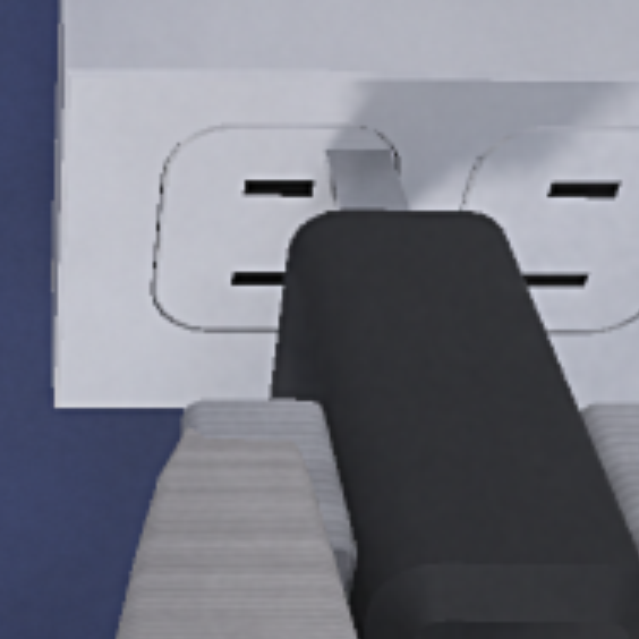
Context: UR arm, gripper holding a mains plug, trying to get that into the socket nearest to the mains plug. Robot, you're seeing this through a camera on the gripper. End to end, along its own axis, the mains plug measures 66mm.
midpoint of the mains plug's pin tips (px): (348, 209)
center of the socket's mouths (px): (271, 234)
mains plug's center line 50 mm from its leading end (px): (450, 567)
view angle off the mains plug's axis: 34.3°
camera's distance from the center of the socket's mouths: 17.4 cm
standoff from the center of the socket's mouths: 1.3 mm
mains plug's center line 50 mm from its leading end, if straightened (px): (434, 636)
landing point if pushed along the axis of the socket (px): (346, 200)
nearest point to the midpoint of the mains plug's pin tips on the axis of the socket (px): (272, 243)
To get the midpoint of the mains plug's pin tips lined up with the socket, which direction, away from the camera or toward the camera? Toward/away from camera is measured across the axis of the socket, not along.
away
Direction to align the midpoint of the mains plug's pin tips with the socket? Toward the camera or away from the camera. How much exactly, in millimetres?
away, 2.8 mm
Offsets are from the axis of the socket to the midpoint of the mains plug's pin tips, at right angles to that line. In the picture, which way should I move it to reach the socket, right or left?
left
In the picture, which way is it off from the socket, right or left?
right
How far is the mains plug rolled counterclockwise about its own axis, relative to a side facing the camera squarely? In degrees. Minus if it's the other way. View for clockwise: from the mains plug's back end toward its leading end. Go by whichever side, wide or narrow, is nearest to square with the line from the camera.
-20.0
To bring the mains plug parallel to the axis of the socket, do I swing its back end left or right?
left
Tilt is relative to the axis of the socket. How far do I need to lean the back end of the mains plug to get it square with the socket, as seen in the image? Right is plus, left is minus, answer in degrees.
-2.2°
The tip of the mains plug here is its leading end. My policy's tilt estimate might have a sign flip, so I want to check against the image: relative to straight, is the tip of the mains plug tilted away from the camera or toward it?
The tip is tilted away from the camera.
